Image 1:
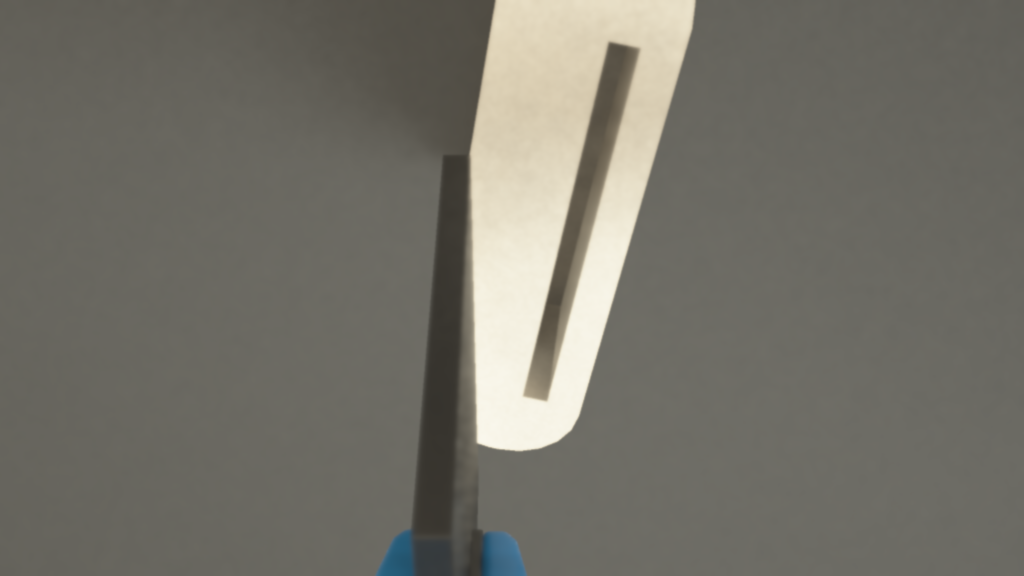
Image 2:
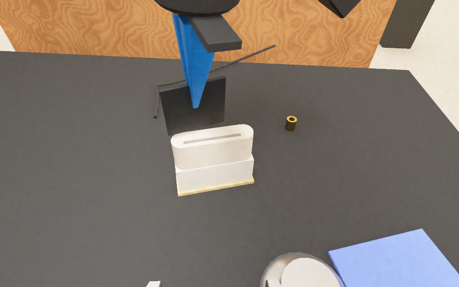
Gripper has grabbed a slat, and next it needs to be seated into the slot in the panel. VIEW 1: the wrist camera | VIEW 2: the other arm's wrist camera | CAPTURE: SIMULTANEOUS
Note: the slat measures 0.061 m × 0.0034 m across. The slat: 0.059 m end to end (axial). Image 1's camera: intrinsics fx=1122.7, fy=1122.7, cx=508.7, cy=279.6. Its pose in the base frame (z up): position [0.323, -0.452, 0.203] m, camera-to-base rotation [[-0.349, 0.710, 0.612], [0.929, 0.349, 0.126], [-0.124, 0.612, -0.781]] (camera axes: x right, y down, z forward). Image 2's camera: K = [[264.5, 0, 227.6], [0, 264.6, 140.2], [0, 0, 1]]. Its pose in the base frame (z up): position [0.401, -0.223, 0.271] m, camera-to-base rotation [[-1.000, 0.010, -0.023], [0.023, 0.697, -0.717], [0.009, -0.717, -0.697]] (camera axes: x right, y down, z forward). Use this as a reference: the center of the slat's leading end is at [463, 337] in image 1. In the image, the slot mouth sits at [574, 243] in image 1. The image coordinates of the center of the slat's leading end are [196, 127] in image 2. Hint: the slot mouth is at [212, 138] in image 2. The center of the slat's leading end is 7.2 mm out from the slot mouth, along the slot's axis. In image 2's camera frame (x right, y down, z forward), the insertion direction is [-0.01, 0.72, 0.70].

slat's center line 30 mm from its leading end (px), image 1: [455, 503]
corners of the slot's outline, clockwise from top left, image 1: [608, 41], [640, 47], [547, 401], [522, 396]
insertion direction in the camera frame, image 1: [0.12, -0.61, 0.78]
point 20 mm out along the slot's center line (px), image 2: [212, 124]
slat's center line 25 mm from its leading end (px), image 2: [195, 110]
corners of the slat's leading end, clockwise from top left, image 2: [167, 133], [223, 119], [224, 121], [168, 136]
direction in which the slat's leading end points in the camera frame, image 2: [-0.04, 0.63, 0.78]
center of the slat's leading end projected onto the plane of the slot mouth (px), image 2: [197, 132]
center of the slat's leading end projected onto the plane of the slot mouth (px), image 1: [470, 305]
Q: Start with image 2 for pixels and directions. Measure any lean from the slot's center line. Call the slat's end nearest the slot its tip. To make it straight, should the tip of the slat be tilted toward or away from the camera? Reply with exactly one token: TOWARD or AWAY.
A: TOWARD
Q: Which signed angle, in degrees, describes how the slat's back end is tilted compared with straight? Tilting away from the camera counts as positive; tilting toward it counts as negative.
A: -7°
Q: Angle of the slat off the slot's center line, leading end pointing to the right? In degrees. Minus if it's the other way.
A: -1
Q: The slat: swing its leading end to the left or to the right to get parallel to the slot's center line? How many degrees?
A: right, 1 degree
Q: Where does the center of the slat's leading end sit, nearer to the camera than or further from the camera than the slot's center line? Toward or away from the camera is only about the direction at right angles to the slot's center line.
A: further
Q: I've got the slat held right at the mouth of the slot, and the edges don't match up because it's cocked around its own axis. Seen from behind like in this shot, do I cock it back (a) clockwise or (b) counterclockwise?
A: a
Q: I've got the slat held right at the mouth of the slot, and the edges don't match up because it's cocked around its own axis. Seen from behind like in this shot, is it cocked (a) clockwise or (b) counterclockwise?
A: b
